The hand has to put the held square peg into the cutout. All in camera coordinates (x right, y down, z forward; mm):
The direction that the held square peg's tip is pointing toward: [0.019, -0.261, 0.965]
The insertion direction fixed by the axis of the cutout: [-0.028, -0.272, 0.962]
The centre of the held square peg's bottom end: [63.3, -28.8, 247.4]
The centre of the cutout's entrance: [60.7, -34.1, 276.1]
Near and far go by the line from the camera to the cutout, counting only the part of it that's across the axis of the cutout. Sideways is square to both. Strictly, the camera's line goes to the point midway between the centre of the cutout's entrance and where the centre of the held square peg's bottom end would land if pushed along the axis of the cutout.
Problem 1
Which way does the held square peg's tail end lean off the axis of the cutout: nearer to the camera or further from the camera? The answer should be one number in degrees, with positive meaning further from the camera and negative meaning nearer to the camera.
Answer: -3
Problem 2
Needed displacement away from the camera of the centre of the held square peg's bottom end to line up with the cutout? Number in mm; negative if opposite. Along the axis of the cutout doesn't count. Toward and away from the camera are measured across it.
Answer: -0.2
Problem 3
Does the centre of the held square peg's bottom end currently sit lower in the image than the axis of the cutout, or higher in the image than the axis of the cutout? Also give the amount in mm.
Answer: Higher, 3.2 mm
